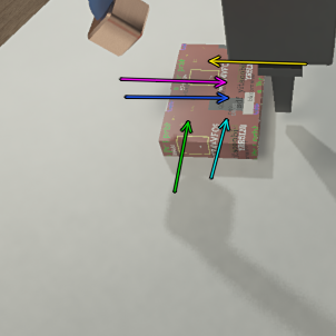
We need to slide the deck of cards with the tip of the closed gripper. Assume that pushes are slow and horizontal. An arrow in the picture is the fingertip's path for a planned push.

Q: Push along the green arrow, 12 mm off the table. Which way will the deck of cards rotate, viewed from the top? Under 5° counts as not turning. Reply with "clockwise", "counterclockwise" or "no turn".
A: clockwise

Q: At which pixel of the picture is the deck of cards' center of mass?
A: (216, 98)

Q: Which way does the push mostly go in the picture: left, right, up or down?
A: up

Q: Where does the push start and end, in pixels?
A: From (174, 191) to (188, 122)
